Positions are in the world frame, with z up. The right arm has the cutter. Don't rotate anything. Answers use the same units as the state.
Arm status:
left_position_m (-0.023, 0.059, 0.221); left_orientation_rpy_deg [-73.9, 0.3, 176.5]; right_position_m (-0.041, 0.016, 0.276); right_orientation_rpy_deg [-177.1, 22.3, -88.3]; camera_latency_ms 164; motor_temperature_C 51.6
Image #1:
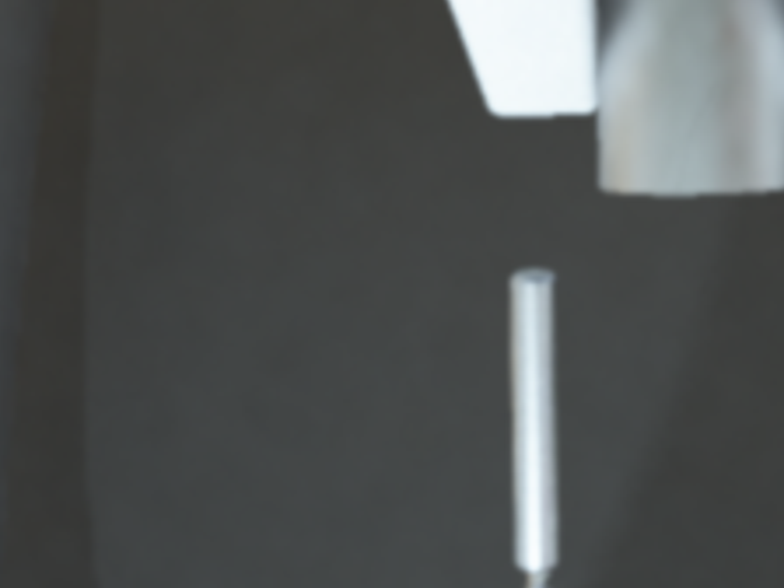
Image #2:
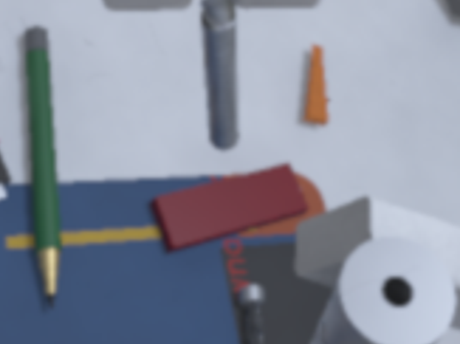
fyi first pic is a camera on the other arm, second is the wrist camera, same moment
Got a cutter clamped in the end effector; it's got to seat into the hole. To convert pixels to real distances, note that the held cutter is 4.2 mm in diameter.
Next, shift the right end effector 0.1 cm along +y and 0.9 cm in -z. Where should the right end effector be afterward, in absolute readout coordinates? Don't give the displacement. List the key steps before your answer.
Now at (-0.041, 0.016, 0.276)
Move by (0.000, 0.001, -0.009)
x: -0.041 + 0.000 = -0.041
y: 0.016 + 0.001 = 0.017
z: 0.276 - 0.009 = 0.267
So: (-0.041, 0.017, 0.267)
